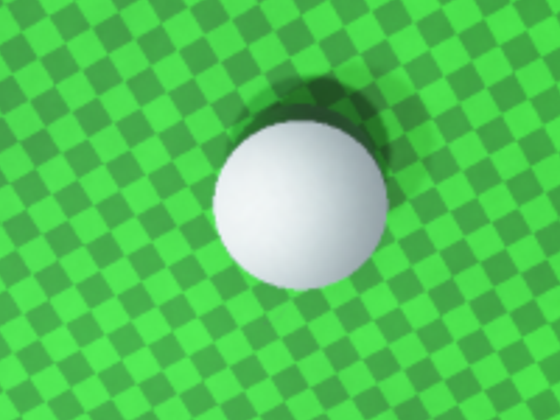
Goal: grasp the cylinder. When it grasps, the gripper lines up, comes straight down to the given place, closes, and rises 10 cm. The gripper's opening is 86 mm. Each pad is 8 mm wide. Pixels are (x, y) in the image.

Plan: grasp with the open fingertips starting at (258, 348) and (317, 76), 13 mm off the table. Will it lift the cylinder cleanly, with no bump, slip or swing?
Yes
